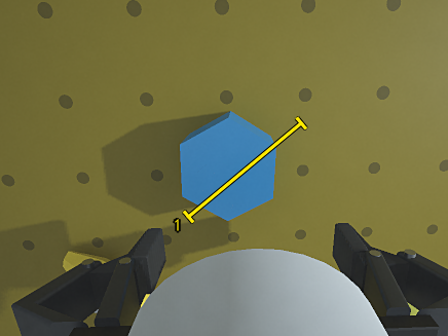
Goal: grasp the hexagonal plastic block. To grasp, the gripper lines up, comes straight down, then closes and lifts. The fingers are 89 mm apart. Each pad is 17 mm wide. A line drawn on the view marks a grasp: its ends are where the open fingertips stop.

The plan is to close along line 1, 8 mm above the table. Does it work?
Yes.
